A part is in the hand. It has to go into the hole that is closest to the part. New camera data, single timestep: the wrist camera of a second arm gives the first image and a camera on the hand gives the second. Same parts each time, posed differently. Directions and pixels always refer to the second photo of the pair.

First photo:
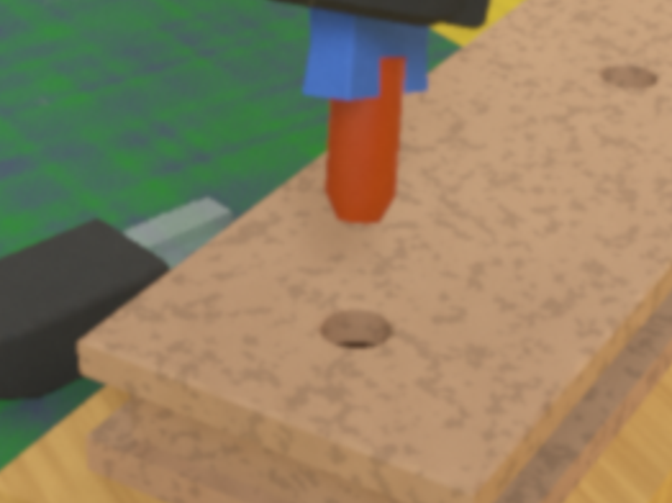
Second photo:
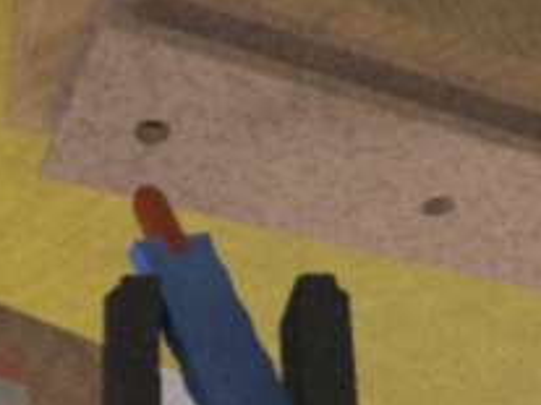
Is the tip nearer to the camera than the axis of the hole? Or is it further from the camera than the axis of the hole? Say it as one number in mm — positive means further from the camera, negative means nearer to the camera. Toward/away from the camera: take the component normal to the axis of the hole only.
0.2

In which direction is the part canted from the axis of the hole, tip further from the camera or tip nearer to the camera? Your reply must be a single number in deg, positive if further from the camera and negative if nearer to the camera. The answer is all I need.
1

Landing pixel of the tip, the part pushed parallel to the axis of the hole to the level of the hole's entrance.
(144, 134)

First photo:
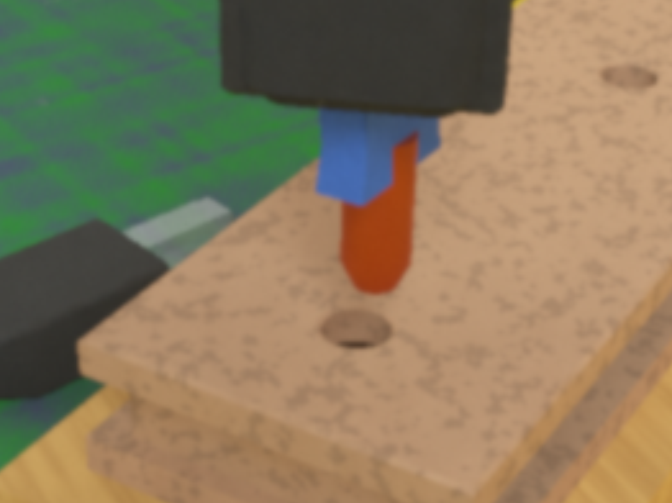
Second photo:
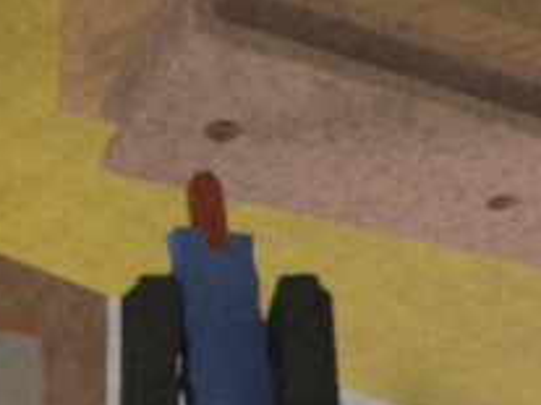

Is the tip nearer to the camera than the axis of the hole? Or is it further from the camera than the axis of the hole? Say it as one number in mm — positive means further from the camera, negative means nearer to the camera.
1.5

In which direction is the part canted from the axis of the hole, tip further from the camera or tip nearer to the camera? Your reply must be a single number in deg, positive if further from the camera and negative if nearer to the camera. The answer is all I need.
0

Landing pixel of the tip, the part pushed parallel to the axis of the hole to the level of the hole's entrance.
(202, 139)

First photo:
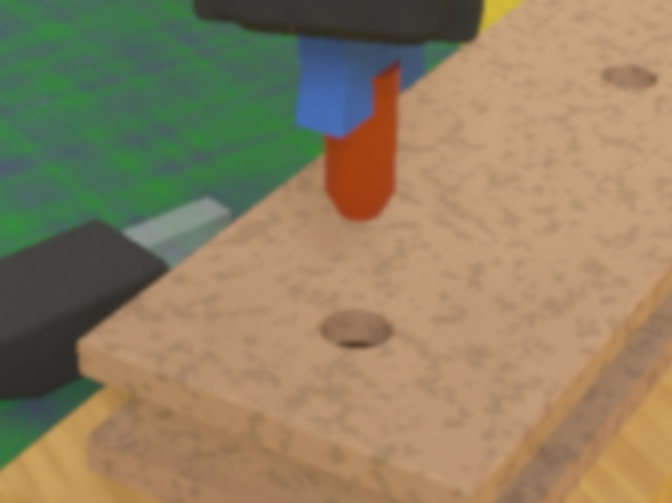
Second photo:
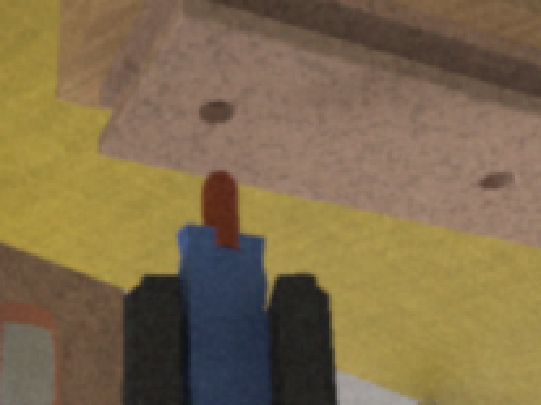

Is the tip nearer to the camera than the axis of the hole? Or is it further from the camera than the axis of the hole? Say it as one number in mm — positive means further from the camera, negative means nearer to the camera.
0.0

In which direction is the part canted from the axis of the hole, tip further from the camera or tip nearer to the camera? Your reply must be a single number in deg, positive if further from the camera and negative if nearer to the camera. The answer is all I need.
0

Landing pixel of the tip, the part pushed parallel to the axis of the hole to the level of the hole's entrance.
(217, 113)

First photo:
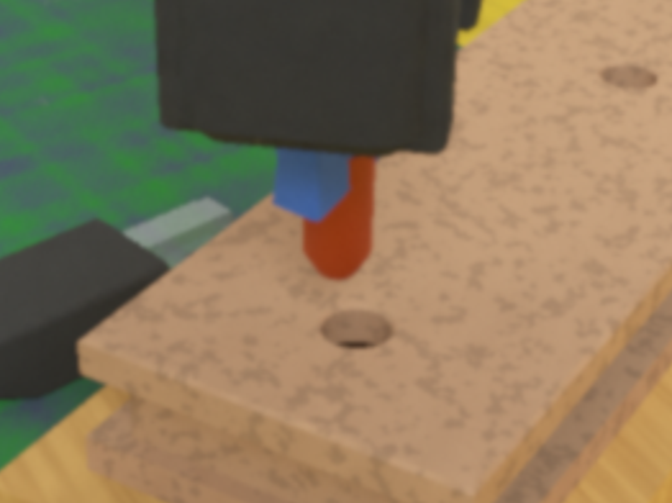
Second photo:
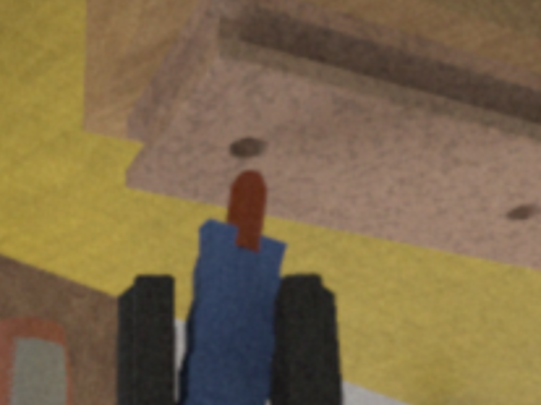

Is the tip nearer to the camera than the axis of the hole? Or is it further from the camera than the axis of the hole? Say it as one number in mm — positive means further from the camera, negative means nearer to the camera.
-1.7

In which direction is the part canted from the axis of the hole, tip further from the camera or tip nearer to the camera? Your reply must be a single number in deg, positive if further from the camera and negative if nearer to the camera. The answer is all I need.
0

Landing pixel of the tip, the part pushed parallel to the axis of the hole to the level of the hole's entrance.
(249, 143)

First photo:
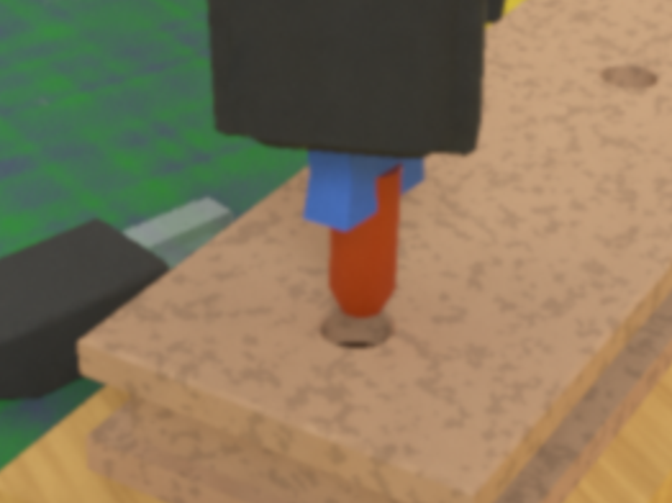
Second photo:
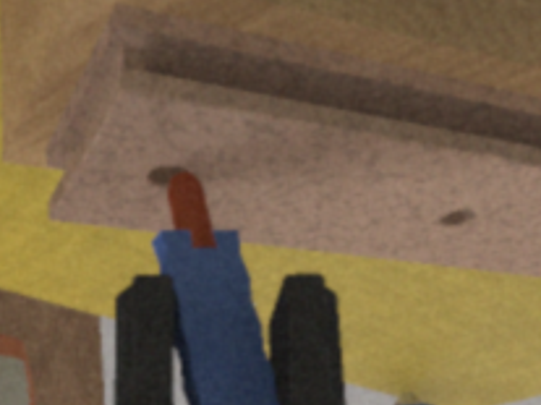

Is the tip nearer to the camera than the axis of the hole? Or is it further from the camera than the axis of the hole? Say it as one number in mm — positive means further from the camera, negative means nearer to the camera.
0.2

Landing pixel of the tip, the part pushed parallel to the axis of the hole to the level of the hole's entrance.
(181, 175)
